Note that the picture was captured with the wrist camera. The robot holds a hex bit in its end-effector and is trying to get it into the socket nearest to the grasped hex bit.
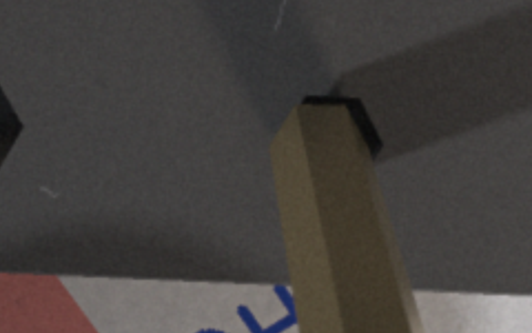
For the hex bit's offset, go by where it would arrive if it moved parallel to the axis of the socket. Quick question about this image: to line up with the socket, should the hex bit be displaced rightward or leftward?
It should be displaced rightward.

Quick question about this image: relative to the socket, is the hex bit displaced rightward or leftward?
It's displaced leftward.

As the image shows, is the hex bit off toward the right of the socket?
No

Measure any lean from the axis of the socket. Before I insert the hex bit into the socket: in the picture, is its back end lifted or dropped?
Dropped

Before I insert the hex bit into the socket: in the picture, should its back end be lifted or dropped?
Lifted

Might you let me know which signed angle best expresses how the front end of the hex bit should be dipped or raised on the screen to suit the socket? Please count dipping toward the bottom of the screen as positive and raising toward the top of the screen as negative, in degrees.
+4°

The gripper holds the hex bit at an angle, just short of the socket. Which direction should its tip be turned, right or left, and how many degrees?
Right, 3 degrees
